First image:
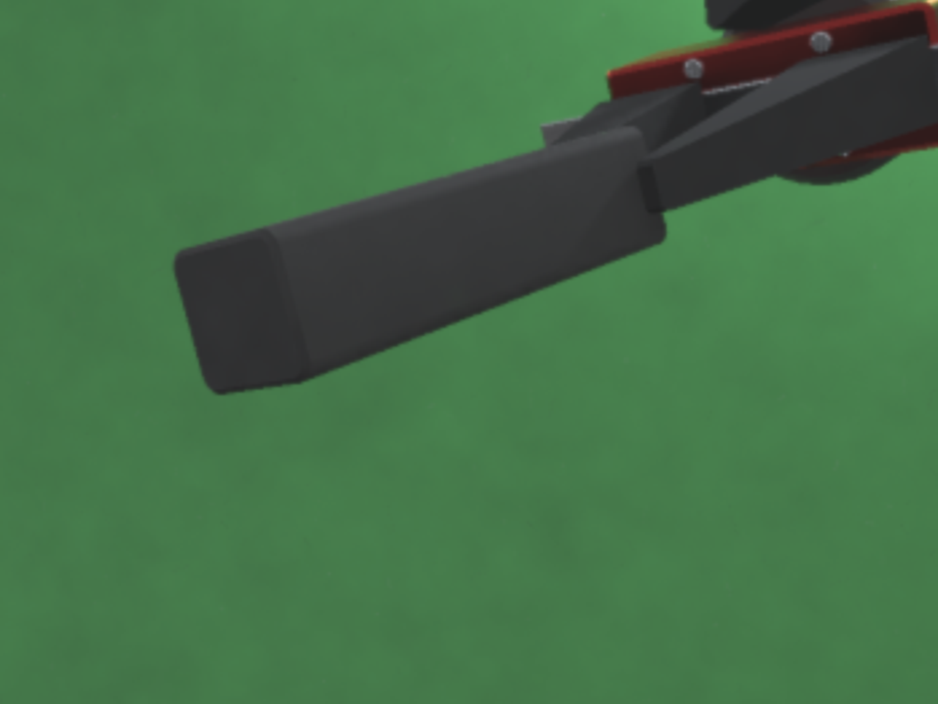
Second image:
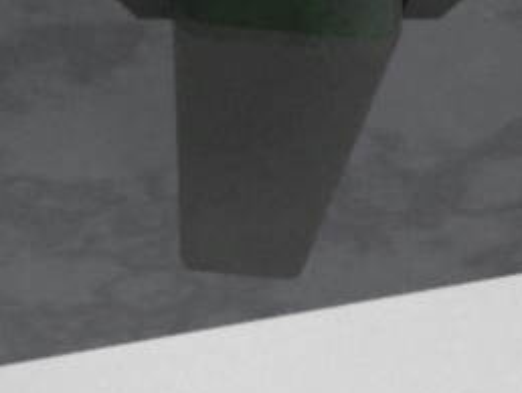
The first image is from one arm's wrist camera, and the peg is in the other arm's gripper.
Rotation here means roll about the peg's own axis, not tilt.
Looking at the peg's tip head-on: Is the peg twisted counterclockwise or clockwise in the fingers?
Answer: counterclockwise

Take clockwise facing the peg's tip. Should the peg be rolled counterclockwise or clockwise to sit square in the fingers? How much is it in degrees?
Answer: clockwise, 4°

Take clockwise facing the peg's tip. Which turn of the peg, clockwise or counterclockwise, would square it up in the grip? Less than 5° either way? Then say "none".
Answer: none
